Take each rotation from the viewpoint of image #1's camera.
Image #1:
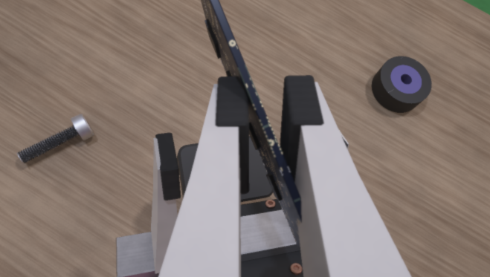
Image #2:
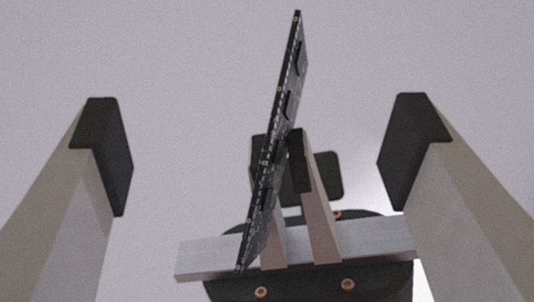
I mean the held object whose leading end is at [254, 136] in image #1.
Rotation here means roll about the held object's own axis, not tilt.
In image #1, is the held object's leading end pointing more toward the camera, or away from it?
away
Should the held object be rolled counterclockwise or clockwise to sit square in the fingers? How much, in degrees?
21 deg clockwise
